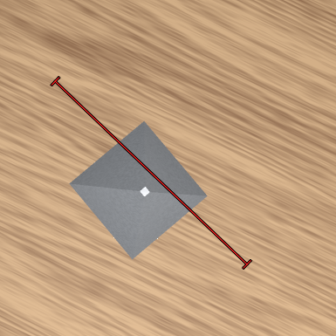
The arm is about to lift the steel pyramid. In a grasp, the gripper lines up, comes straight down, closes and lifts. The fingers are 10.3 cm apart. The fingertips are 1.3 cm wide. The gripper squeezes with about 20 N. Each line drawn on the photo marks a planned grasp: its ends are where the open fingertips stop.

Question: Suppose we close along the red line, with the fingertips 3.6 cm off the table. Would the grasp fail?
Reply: Yes
